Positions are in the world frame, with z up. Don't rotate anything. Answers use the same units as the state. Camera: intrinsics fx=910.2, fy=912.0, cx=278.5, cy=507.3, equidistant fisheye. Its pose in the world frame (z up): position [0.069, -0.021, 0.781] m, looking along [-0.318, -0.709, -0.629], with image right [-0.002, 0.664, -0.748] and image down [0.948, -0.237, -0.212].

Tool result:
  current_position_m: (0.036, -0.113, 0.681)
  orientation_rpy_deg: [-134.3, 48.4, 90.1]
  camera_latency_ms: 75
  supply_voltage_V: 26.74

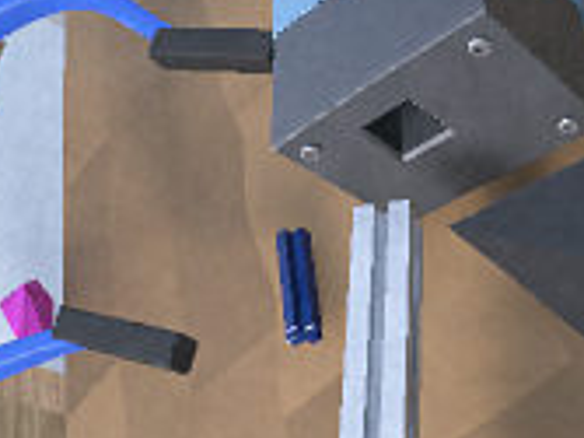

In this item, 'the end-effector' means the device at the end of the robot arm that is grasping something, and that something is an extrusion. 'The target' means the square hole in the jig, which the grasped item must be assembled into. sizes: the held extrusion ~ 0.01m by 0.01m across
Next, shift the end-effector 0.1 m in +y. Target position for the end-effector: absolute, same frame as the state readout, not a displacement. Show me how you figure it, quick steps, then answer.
Now at (0.036, -0.113, 0.681)
Move by (0.000, 0.100, 0.000)
x: 0.036 + 0.000 = 0.036
y: -0.113 + 0.100 = -0.013
z: 0.681 + 0.000 = 0.681
=> (0.036, -0.013, 0.681)
